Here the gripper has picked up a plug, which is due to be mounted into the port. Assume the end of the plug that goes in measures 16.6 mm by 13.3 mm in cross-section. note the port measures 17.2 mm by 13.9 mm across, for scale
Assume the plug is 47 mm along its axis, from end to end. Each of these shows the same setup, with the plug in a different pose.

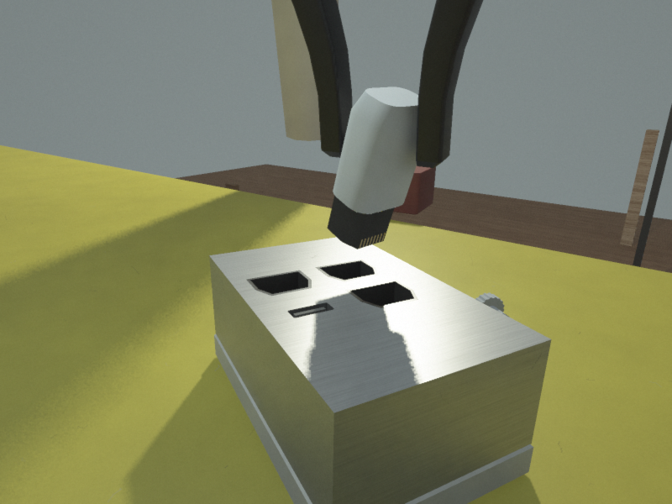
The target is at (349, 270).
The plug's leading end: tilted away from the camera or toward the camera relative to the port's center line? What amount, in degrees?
away, 18°

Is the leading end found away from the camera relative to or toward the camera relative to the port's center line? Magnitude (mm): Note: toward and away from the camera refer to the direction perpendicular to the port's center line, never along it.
toward, 2 mm

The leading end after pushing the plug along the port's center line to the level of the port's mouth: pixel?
(356, 272)

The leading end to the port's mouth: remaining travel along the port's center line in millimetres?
14 mm

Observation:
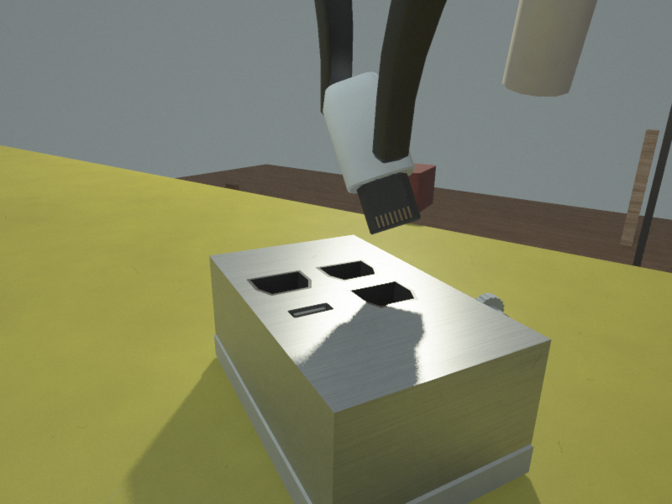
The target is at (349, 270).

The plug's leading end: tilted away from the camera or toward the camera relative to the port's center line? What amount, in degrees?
toward, 21°

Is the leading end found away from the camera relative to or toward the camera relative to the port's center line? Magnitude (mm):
toward, 8 mm

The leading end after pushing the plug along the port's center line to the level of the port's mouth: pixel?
(392, 281)

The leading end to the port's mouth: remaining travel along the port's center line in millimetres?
19 mm

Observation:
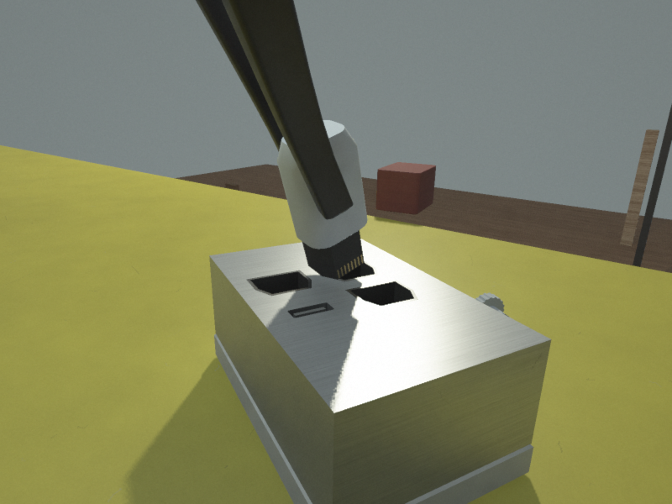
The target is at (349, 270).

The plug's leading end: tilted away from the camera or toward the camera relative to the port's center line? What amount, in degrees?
away, 19°

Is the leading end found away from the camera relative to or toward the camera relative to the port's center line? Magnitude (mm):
toward, 2 mm

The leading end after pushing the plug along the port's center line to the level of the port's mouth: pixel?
(338, 272)

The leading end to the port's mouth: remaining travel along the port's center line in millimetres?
4 mm

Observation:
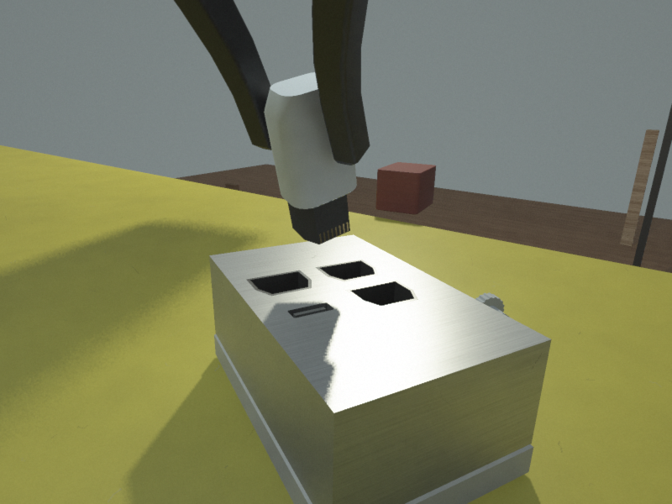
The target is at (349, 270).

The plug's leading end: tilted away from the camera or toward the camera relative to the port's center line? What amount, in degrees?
away, 20°

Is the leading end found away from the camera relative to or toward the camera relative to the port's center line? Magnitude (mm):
toward, 5 mm

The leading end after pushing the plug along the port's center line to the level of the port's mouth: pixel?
(324, 275)

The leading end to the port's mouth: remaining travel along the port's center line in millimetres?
16 mm
